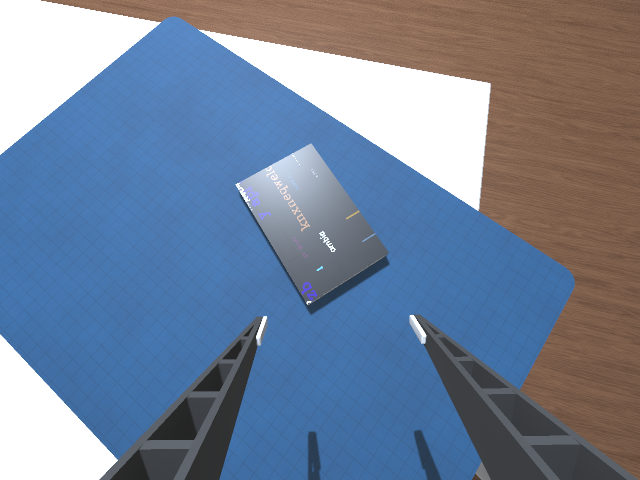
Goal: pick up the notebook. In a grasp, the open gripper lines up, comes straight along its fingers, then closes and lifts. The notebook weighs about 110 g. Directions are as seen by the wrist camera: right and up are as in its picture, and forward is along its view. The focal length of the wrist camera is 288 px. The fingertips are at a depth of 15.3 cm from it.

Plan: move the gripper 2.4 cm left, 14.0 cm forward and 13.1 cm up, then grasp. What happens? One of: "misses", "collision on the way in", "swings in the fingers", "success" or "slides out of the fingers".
slides out of the fingers

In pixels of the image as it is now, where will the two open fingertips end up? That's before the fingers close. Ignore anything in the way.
(269, 153) and (342, 152)
